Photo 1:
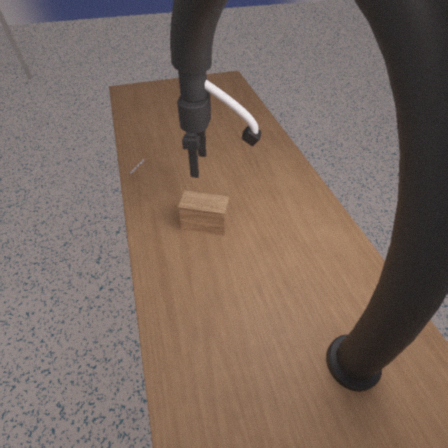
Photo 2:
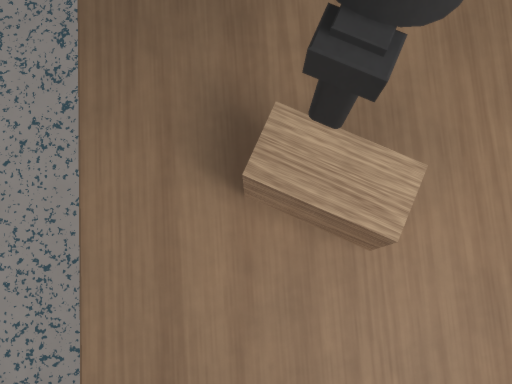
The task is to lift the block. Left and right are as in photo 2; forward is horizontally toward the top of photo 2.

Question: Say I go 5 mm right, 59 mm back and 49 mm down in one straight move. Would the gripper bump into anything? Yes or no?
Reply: No
